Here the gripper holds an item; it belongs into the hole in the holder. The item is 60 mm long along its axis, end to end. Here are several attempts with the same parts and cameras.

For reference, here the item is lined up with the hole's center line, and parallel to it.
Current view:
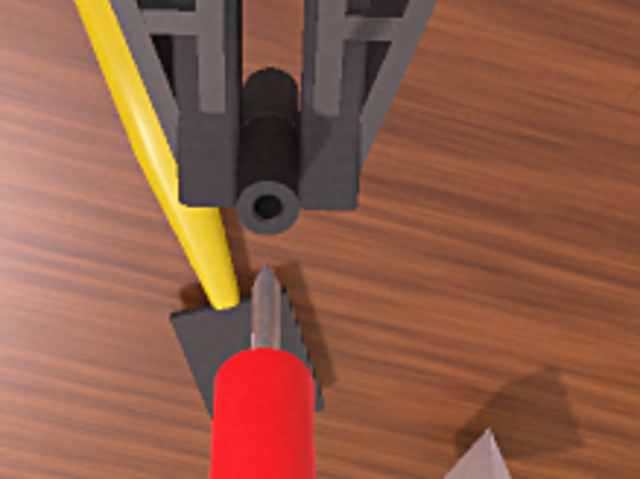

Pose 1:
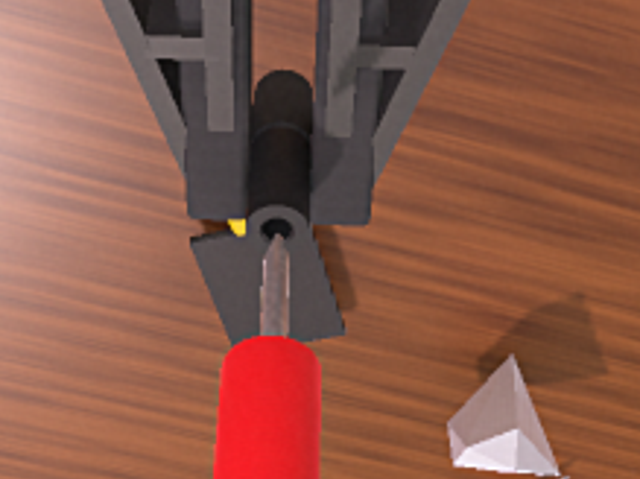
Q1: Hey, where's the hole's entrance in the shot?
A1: [277, 231]

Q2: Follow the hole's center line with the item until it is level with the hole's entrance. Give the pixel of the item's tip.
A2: [279, 202]
